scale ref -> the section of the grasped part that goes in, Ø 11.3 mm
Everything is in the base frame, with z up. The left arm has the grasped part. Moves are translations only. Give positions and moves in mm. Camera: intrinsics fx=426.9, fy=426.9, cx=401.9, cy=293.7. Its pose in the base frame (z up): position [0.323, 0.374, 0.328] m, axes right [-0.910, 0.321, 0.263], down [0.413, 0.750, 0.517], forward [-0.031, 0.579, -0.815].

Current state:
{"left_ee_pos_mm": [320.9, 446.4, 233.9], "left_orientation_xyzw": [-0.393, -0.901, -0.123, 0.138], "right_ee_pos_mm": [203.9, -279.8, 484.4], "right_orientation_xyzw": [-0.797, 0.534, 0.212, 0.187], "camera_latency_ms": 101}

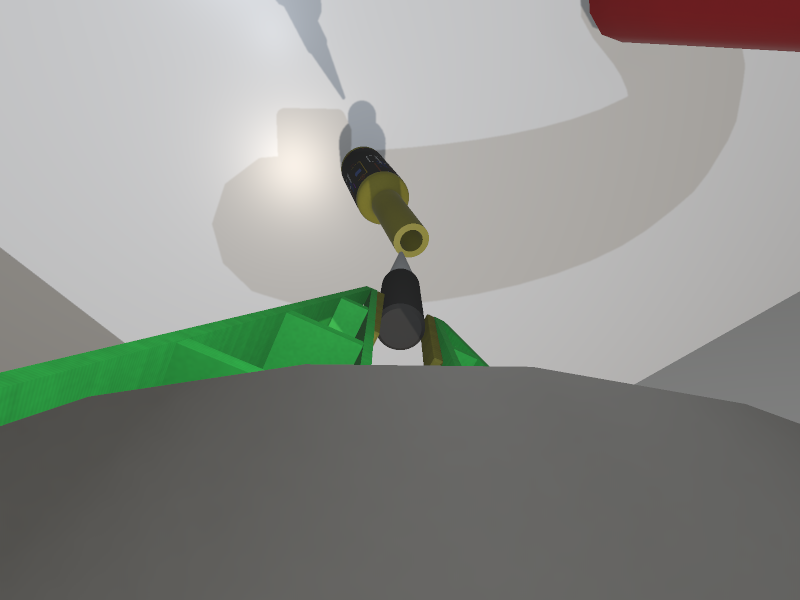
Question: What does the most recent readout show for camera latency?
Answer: 101 ms
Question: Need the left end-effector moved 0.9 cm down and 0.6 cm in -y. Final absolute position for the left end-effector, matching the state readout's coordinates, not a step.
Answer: [320.9, 440.4, 224.9]
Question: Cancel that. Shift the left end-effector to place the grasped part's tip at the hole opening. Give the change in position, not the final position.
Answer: [-9.3, 8.7, -22.6]
